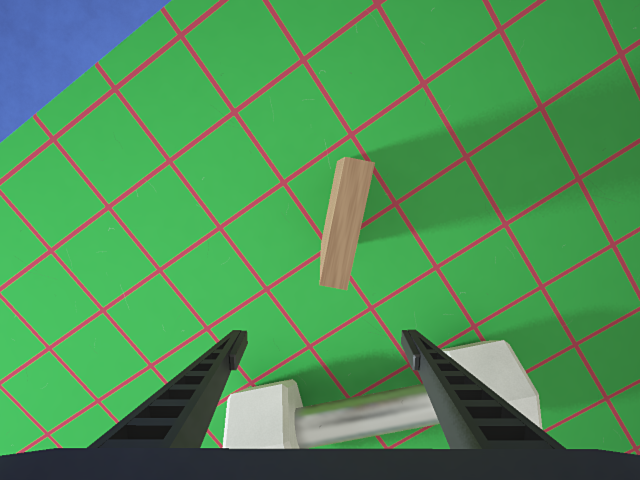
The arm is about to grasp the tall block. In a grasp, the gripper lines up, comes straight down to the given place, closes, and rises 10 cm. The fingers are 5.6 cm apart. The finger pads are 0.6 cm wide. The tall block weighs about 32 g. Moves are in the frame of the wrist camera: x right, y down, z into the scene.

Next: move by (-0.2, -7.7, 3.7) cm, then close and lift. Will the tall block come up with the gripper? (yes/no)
no

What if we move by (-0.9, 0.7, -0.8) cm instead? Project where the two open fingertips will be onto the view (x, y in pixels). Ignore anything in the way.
(217, 362) and (381, 362)

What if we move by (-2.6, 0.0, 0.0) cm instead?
(177, 336) and (330, 336)

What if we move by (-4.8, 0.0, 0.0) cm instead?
(116, 336) and (268, 336)

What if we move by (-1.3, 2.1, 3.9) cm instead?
(238, 356) and (354, 356)
